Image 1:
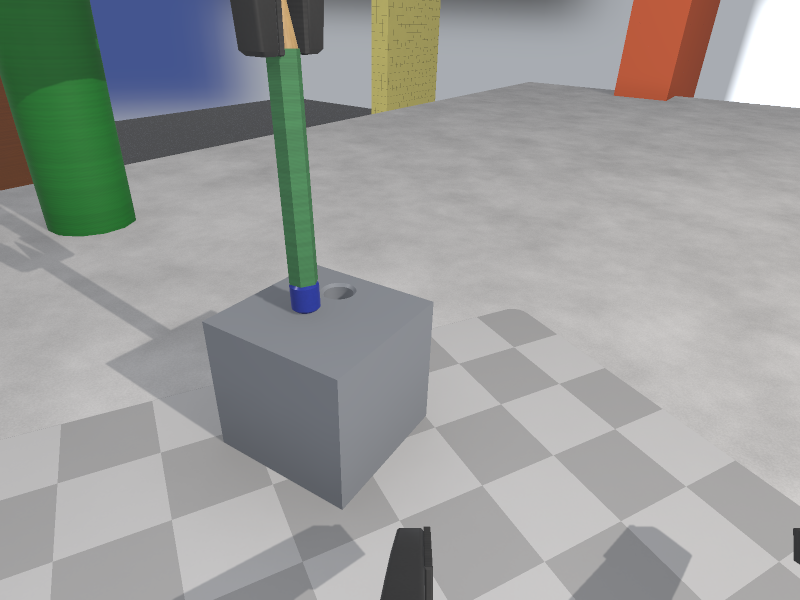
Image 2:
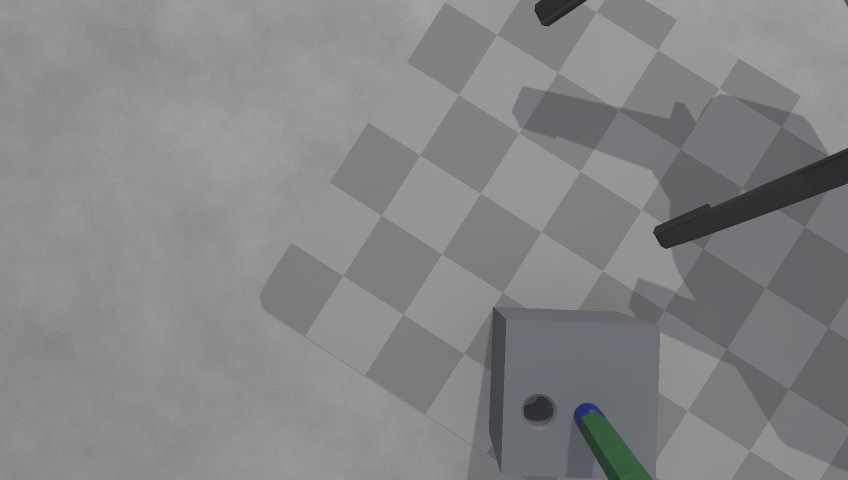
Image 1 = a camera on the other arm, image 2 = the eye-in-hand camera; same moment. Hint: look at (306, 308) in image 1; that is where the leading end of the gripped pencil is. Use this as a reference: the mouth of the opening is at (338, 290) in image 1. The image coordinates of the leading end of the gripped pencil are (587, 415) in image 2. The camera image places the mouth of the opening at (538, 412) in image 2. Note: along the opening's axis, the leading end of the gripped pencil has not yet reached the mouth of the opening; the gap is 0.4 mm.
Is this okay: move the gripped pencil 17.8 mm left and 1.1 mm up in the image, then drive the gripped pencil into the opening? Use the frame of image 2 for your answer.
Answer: No. Swing the gripped pencil's back end 3° up in the image, pivoting on its leading end. Then make that move, and slide it straight in.
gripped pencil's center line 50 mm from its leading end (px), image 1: (293, 166)
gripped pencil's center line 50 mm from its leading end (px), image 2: (623, 470)
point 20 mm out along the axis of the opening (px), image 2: (548, 427)
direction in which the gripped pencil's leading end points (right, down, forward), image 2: [0.05, -0.04, 1.00]
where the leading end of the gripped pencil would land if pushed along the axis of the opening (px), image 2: (586, 415)
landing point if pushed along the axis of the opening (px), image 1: (306, 309)

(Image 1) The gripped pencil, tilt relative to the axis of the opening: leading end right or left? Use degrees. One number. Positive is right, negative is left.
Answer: 1

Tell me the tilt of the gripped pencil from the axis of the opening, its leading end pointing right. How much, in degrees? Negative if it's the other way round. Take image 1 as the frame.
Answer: 1
